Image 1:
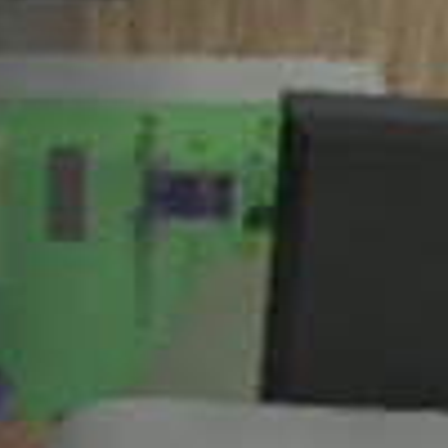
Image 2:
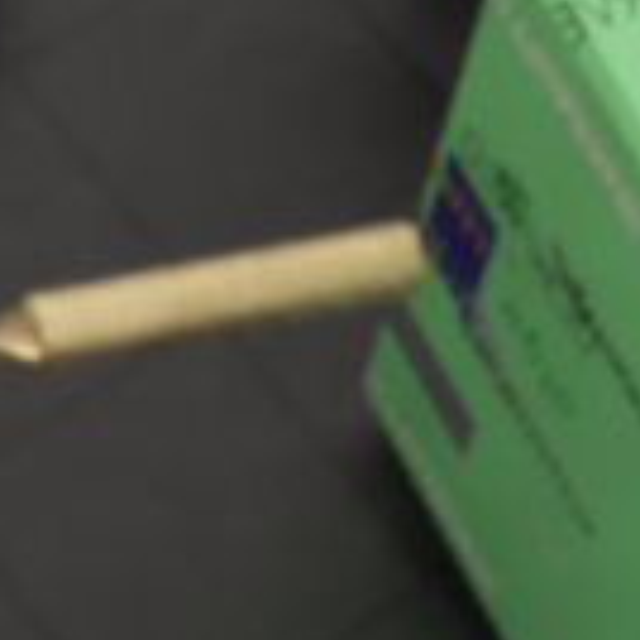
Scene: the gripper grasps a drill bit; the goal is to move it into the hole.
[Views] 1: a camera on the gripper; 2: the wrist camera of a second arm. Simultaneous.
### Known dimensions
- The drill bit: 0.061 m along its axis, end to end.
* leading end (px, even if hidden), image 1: (254, 246)
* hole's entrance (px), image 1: (260, 220)
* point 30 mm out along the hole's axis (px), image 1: (267, 319)
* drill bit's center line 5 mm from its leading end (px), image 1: (255, 256)
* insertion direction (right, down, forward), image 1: [0.09, -0.34, 0.94]
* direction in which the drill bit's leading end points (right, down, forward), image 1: [0.09, -0.16, 0.98]
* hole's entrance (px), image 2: (512, 202)
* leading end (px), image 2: (417, 256)
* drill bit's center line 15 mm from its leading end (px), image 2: (204, 298)
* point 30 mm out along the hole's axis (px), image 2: (114, 356)
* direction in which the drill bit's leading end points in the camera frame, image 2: [0.97, -0.19, 0.14]
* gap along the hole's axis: 7.4 mm
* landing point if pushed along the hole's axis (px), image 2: (513, 218)
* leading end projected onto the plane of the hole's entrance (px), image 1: (252, 224)
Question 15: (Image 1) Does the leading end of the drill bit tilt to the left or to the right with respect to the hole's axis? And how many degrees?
1° left
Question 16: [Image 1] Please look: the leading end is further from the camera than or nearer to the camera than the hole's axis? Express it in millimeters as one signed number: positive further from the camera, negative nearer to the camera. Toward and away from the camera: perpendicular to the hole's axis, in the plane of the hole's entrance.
+0.5
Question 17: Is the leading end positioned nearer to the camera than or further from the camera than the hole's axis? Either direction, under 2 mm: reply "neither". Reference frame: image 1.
neither
